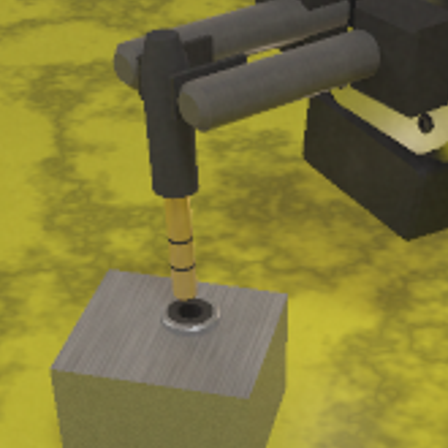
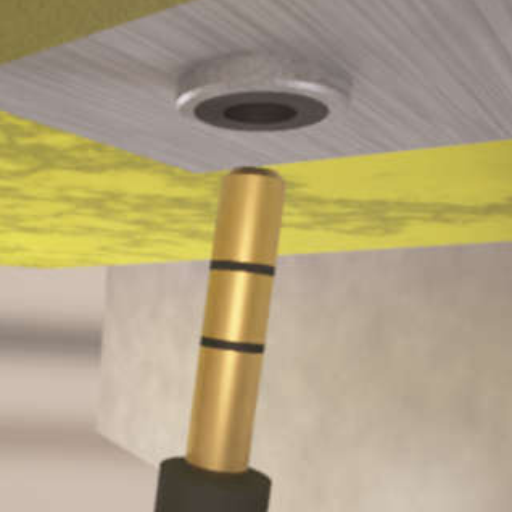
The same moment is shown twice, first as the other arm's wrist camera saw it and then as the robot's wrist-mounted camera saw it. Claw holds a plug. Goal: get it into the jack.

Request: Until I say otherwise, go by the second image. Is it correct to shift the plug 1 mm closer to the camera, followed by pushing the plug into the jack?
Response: No. Swing the plug's tail end 3° right, pivoting on its leading end. Then make that move, and slide it straight in.
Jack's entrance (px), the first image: (190, 311)
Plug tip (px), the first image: (185, 296)
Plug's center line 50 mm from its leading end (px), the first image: (168, 106)
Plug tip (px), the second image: (255, 171)
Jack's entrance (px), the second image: (259, 113)
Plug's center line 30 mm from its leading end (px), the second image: (215, 471)
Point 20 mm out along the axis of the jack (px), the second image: (244, 323)
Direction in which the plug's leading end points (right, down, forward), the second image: [0.12, -0.99, -0.07]
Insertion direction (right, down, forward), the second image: [0.06, -1.00, -0.06]
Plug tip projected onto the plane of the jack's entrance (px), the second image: (259, 117)
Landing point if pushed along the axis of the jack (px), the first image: (186, 313)
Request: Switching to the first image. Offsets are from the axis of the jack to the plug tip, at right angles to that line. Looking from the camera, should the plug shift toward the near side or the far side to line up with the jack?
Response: Far side
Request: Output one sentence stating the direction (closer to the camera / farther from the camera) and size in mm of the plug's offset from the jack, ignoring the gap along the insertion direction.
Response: The plug is 1 mm closer to the camera.
